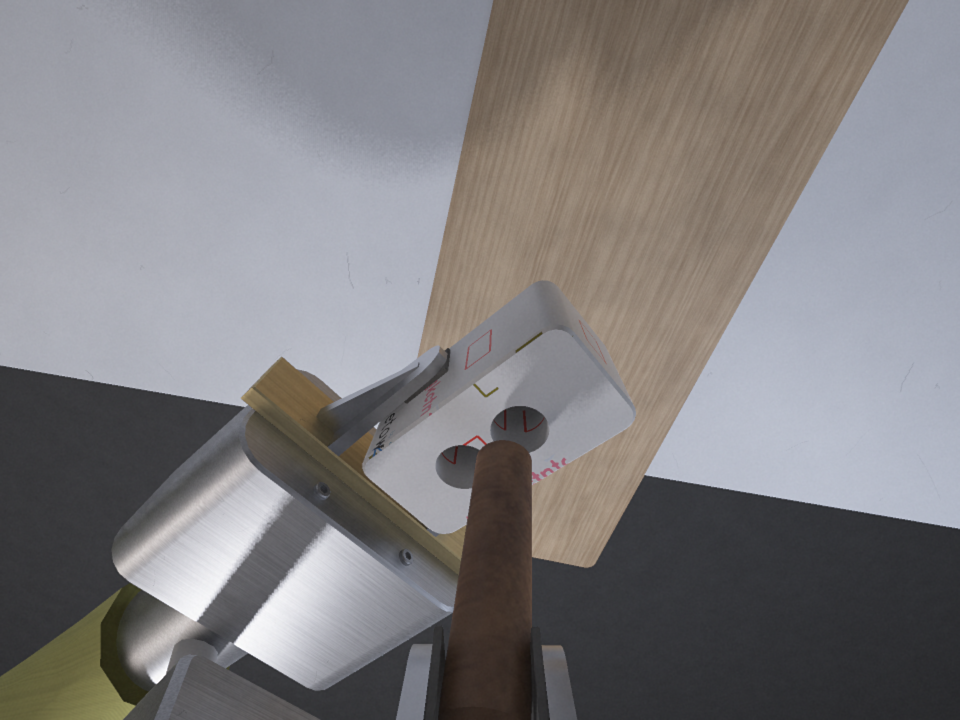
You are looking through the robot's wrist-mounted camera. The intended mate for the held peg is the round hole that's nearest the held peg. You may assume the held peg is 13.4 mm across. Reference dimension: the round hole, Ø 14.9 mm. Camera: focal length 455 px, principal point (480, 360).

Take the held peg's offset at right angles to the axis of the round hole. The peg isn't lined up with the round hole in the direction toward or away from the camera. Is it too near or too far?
Too far

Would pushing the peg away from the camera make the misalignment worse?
Yes

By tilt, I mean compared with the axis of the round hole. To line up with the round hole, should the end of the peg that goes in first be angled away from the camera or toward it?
away

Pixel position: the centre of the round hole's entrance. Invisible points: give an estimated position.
(519, 430)

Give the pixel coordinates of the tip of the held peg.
(504, 458)

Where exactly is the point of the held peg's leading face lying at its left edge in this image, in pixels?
(481, 458)

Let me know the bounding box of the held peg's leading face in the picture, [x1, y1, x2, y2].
[481, 440, 527, 475]

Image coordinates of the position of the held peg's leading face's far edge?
(505, 475)

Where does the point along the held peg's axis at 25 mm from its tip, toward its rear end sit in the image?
(497, 546)

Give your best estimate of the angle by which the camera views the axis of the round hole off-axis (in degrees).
35.8

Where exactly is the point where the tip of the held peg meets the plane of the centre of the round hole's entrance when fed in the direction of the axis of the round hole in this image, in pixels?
(504, 442)

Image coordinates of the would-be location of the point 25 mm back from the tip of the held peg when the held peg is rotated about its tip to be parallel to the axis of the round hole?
(505, 541)
